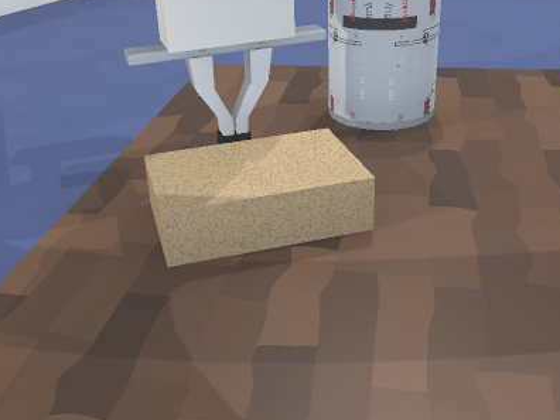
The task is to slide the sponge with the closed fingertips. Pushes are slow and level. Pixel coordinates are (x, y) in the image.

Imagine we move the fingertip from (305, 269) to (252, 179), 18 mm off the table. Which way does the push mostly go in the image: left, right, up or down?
up

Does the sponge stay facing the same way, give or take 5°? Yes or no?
Yes
